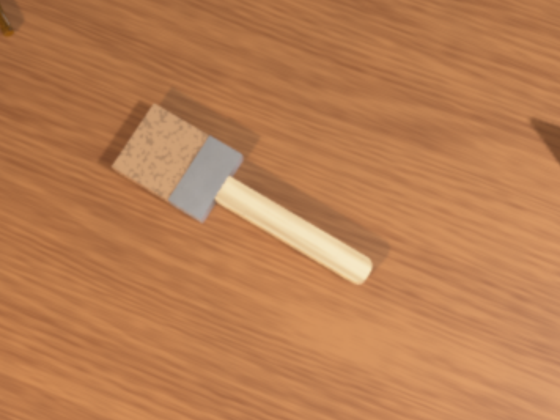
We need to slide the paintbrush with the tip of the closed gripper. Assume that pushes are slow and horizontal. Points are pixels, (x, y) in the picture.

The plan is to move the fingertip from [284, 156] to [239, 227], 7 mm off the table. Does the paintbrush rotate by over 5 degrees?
Yes.
